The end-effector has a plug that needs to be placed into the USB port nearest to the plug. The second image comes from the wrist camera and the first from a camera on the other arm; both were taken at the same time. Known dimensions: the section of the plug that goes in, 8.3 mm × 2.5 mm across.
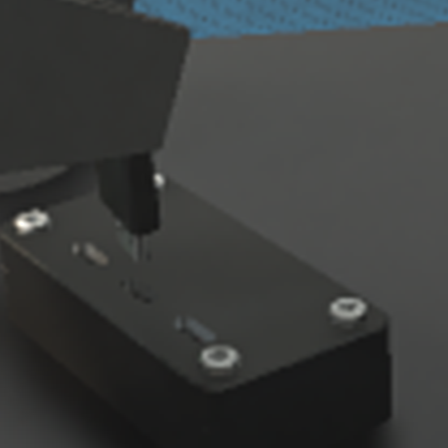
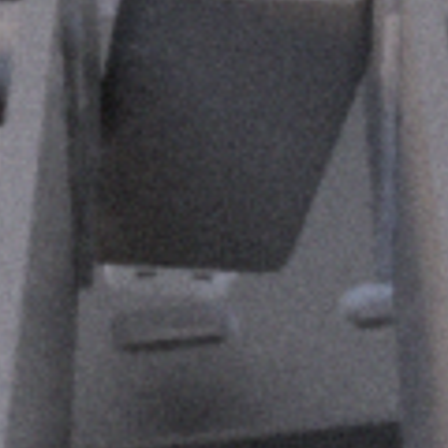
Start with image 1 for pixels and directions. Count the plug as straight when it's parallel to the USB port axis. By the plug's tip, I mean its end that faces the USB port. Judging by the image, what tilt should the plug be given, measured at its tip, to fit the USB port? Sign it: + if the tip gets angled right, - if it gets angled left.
-2°

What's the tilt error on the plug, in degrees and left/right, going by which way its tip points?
2° right

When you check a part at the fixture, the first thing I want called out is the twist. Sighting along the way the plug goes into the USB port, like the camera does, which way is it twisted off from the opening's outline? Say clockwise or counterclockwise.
clockwise

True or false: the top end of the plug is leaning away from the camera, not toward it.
False

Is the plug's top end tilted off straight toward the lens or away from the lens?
Toward the lens, 10 degrees.

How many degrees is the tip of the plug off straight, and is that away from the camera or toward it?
10°, away from the camera
